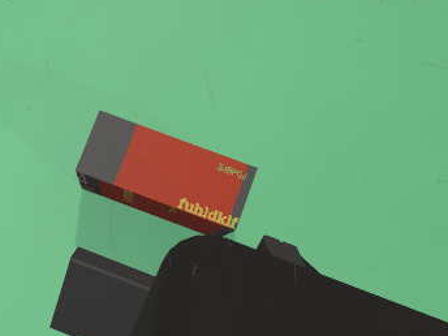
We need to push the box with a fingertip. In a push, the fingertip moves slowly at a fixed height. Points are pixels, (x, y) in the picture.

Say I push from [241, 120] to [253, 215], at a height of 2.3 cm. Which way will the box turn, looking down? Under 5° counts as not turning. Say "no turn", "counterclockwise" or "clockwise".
clockwise
